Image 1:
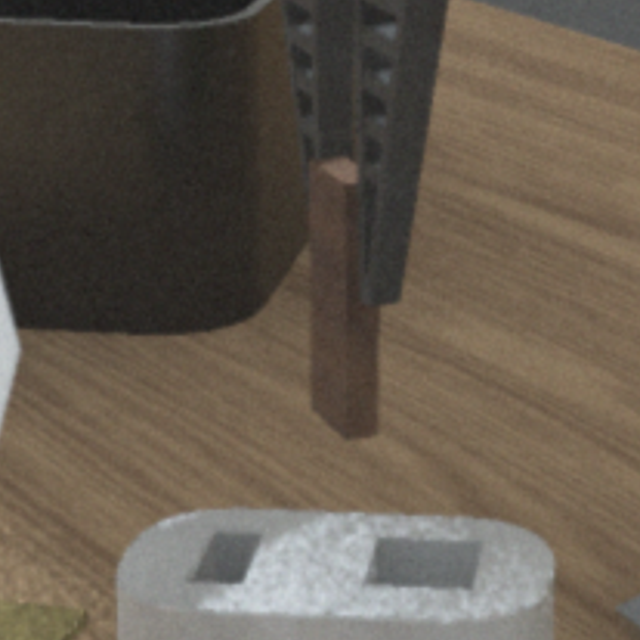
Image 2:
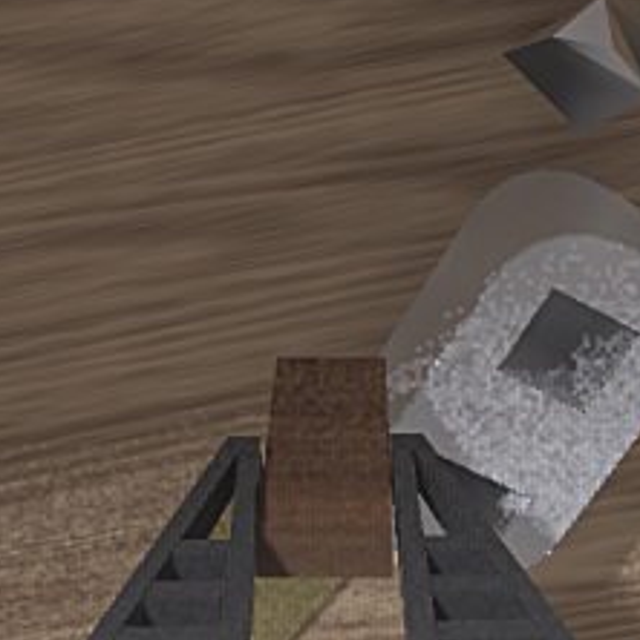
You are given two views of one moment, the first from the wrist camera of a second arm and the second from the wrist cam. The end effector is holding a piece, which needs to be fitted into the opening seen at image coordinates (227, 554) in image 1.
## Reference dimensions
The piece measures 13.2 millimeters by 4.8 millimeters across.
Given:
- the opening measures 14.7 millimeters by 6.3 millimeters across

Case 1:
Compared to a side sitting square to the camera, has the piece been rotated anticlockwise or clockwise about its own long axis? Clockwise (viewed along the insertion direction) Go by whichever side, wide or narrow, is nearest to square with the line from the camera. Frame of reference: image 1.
Anticlockwise
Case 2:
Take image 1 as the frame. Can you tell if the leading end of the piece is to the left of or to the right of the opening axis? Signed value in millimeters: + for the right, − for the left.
15
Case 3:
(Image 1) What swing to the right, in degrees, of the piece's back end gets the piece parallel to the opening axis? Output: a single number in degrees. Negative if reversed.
0
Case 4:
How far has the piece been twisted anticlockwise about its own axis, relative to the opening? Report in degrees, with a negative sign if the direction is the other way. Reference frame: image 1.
30
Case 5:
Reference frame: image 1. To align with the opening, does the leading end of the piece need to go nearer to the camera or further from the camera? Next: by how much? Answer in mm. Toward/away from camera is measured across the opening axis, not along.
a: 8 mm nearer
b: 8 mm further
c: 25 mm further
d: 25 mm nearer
d
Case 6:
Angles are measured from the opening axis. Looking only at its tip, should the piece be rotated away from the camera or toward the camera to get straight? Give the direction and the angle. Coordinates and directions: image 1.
Away from the camera, 2°
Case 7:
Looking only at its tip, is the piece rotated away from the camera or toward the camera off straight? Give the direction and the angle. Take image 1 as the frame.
Toward the camera, 2°
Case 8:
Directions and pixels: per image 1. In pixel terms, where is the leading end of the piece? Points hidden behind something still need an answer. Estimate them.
(344, 422)
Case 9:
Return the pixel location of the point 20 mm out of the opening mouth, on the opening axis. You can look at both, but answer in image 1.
(224, 403)
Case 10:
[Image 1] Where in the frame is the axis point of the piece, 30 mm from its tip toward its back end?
(344, 206)
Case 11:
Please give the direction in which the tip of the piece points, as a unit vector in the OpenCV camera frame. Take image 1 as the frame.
[-0.02, 0.98, 0.22]
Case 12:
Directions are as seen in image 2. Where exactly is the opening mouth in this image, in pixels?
(468, 493)
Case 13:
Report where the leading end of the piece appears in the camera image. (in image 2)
(331, 374)
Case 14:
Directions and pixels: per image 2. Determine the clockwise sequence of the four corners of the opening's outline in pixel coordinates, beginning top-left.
(433, 453), (527, 498), (502, 533), (409, 488)
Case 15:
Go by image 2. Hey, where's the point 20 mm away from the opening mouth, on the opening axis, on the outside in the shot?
(486, 595)
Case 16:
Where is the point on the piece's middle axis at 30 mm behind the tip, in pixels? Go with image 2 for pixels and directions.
(325, 525)
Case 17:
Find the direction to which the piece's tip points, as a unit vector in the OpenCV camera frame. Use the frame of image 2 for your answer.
[0.01, -0.32, 0.95]
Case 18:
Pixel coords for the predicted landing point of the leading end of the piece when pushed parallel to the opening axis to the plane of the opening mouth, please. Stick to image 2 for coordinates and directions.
(331, 346)
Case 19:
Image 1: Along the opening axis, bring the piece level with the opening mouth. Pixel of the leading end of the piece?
(344, 470)
